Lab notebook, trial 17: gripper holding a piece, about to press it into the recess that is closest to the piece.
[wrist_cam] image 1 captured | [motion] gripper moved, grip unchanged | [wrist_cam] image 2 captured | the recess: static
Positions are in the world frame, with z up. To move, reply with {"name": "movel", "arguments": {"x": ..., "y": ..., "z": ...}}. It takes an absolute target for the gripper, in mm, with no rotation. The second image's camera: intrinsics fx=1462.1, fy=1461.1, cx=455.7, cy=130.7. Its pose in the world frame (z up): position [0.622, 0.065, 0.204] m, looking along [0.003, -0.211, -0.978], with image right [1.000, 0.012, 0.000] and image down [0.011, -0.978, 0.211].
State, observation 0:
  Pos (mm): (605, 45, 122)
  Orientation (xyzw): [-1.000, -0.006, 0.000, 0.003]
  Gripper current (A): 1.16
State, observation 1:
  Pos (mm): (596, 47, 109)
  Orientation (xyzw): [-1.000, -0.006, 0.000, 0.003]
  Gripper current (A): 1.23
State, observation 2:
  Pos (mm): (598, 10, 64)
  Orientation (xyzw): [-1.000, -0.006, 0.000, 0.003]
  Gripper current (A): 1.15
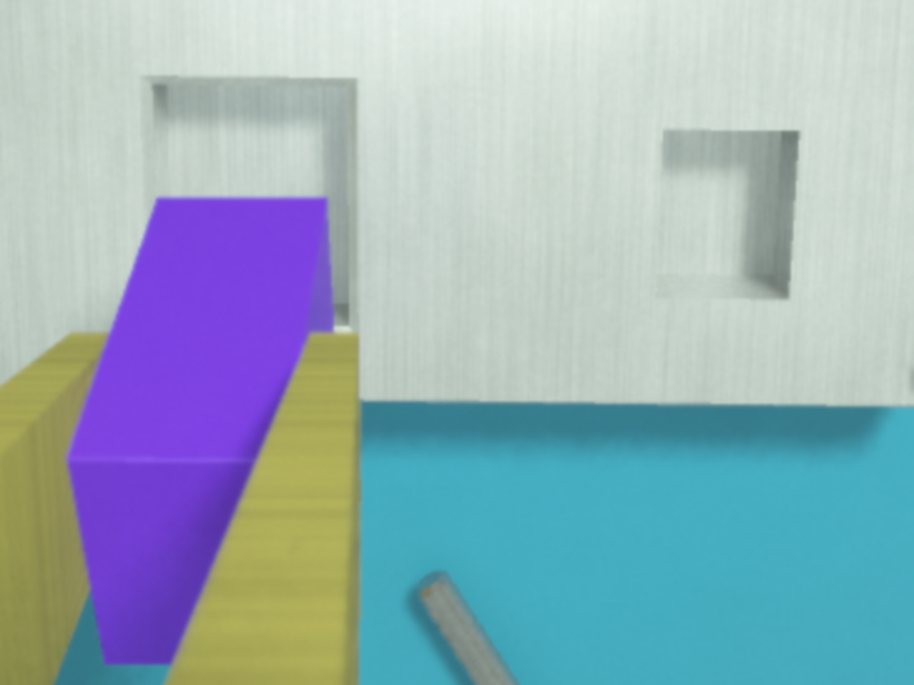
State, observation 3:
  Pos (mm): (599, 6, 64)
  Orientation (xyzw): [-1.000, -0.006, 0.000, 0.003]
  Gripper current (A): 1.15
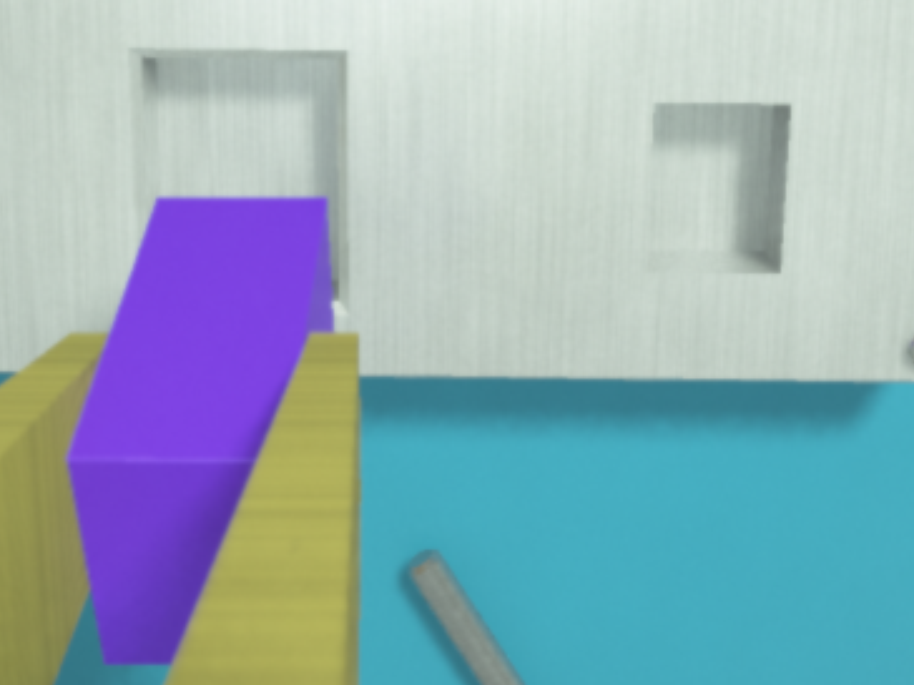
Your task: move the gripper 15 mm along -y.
{"name": "movel", "arguments": {"x": 599, "y": -9, "z": 64}}

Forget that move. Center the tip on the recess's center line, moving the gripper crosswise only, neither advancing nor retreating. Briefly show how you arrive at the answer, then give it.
Now at (599, 6, 64)
Move by (-5, 6, 0)
x: 599 - 5 = 594
y: 6 + 6 = 12
z: 64 + 0 = 64
So: {"name": "movel", "arguments": {"x": 594, "y": 12, "z": 64}}

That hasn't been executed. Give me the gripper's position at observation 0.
(605, 45, 122)
